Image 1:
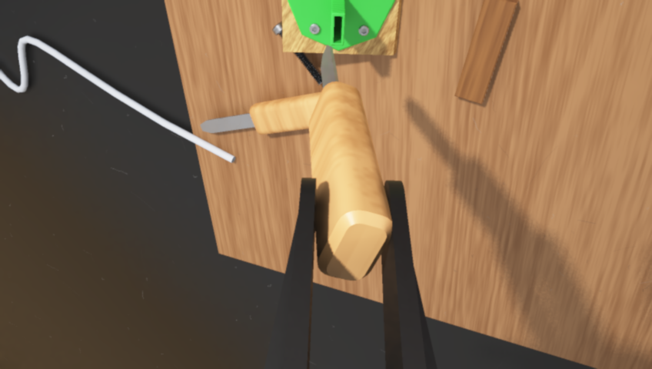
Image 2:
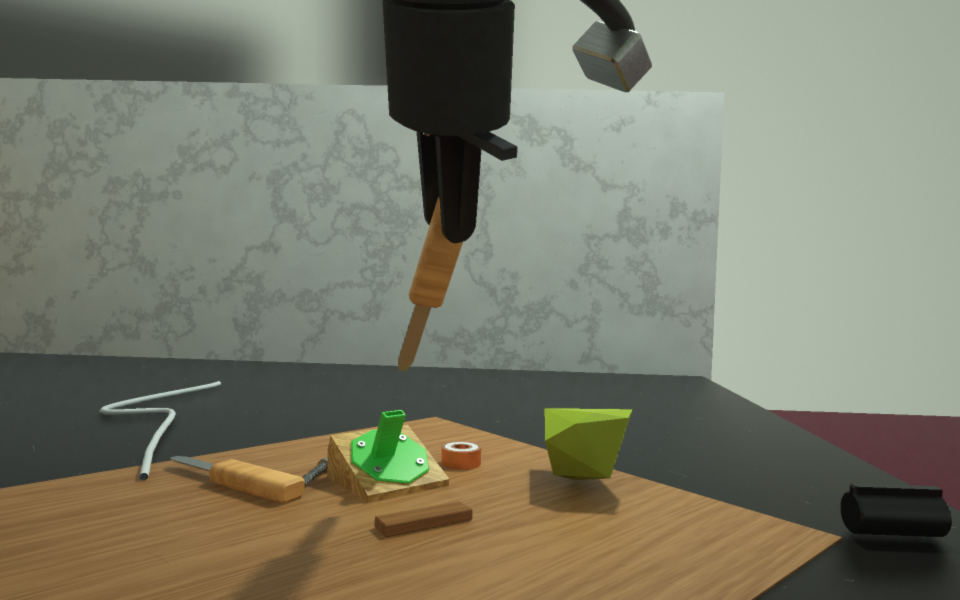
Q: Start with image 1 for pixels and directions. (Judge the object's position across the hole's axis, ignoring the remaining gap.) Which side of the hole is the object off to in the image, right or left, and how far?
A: Left, 5 mm
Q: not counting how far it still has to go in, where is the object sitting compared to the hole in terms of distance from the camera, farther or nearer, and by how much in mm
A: nearer, 1 mm
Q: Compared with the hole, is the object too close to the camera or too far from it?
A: Too close
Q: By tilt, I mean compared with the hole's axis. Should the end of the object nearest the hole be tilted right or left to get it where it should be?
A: right
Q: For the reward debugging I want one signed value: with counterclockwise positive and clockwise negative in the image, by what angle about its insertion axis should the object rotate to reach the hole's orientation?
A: 20°
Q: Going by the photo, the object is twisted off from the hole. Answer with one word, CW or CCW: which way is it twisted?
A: CW
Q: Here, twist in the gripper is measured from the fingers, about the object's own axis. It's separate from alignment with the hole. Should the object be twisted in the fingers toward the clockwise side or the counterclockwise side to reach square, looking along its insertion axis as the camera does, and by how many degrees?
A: the counterclockwise side, 20 degrees
